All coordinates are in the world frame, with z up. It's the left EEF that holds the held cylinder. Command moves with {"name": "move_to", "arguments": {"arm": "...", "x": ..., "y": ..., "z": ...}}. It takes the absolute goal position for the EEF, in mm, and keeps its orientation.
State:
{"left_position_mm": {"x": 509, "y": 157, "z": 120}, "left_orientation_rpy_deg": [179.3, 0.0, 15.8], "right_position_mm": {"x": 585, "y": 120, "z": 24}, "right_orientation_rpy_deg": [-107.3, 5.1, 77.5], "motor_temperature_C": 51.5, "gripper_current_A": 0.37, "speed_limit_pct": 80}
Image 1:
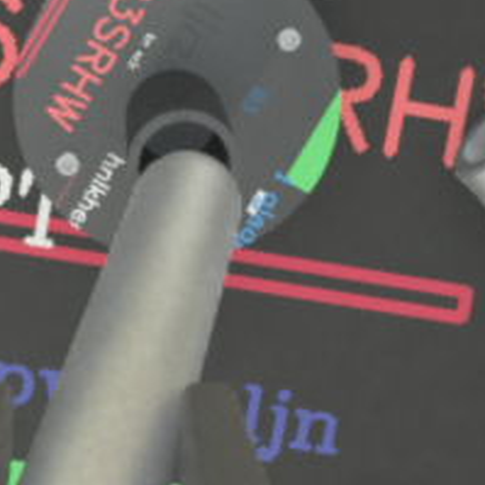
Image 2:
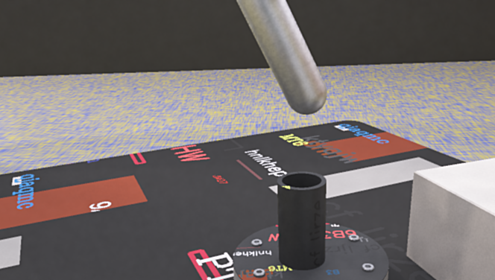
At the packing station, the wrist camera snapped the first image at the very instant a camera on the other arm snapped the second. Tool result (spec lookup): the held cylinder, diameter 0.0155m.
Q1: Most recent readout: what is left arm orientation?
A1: [179.3, 0.0, 15.8]

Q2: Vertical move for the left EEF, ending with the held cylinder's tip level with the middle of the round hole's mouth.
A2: {"name": "move_to", "arguments": {"arm": "left", "x": 509, "y": 157, "z": 93}}
